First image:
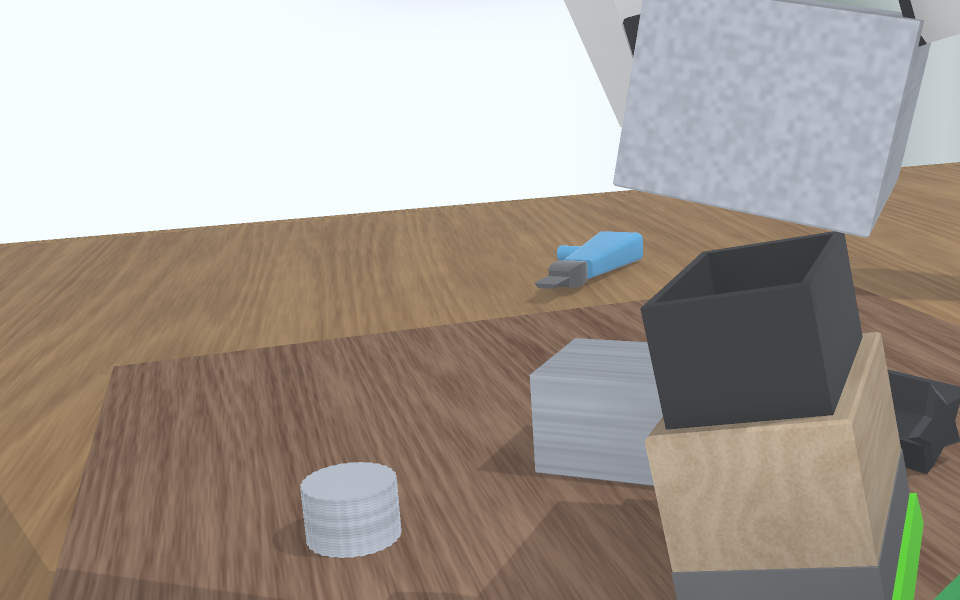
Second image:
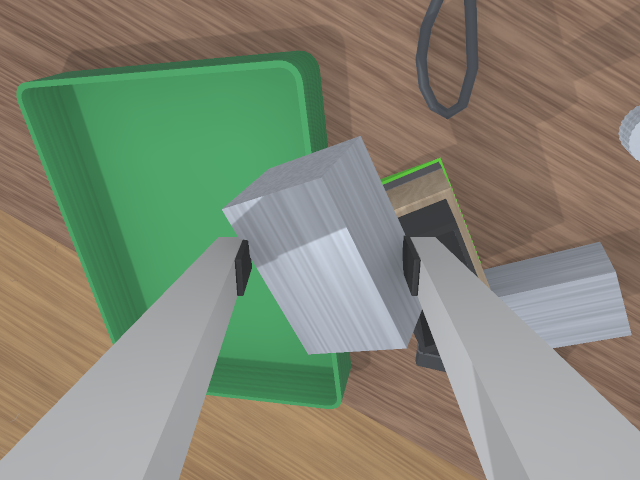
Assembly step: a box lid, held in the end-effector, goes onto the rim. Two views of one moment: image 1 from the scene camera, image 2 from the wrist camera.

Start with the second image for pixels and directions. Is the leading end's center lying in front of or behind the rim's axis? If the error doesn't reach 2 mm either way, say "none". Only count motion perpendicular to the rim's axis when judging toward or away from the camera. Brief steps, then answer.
The second image: leading end at (349,228), rim at (438,292)
The first image: leading end at (770,182), rim at (749,266)
Let g be the gap along the axis, d the offset away from the second image's camera, and s the offset to the right in the second image
s ≈ -24.8 mm
In the second image it looks -23.2 mm out along the axis: 0.52 g + 0.84 d + 0.12 s = -23.2
In the first image it looks 10.8 mm out along the axis: 0.98 g + 0.16 d + 0.09 s = 10.8
Solving: g = 19.2 mm, d = -35.9 mm
Final answer: in front
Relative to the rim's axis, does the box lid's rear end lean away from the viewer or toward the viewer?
away
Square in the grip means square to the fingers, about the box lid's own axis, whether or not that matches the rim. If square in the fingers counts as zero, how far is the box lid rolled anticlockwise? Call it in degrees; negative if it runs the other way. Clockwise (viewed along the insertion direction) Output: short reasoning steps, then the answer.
Across its leading end, its midline runs from (312,152) to (382,295)
Square in the fingers, that would run from (352,150) to (346,292)
So it's rolled about 29° anticlockwise
Final answer: 29
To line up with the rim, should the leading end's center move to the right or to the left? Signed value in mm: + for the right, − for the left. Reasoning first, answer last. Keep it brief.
Leading end at (349,228), rim at (438,292)
Gap along the axis ≈ 19.1 mm
Pushed straight on, it lands at (351,205)
Its miss has a component of 75.4 px to the left
Scale that way ≈ 3.04 px/mm
Offset = 75.4 / 3.04 = 24.8 mm
Final answer: 24.8
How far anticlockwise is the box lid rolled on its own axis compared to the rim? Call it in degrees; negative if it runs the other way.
0
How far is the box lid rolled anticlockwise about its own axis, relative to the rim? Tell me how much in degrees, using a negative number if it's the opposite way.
0
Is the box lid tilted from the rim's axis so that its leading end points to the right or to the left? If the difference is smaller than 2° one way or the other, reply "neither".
right
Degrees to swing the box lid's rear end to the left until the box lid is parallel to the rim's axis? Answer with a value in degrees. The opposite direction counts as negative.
-21
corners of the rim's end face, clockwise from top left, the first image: (640,308), (702,251), (843,229), (809,285)
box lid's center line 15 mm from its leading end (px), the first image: (792,73)
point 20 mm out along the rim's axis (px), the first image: (728,156)
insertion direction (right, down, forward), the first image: [0.22, 0.96, 0.17]
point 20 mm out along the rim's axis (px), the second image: (447,325)
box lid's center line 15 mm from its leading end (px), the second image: (328,257)
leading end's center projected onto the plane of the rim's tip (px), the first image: (794,315)
